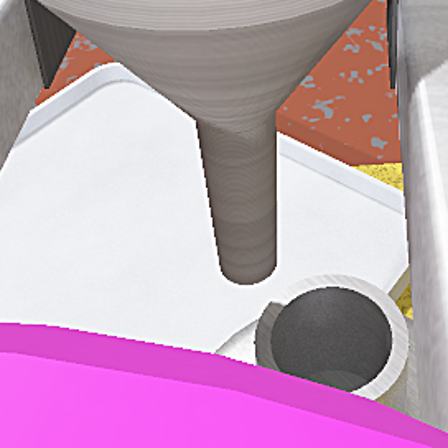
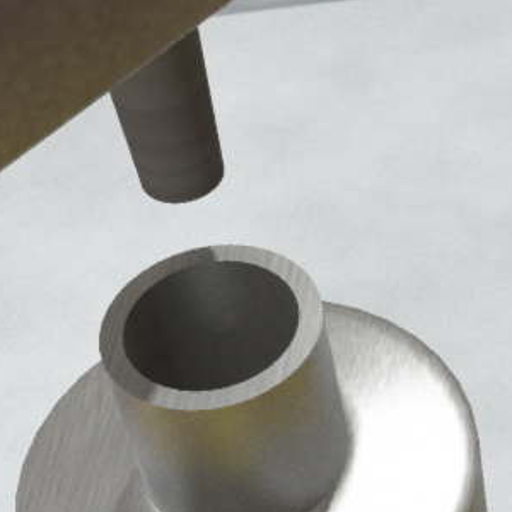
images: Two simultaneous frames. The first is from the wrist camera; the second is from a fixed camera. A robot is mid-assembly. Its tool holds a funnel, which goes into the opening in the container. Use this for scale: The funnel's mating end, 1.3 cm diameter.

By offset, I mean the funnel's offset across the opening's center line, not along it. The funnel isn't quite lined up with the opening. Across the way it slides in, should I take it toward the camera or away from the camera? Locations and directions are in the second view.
toward
